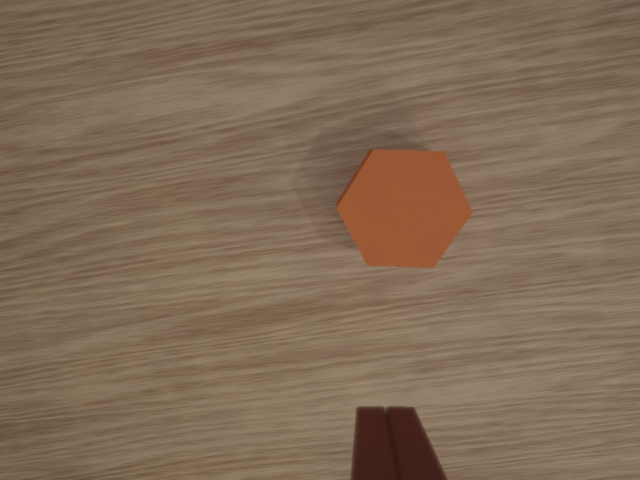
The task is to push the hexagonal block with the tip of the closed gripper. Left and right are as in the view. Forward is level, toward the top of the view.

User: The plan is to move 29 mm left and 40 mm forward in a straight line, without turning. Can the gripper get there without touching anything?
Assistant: Yes
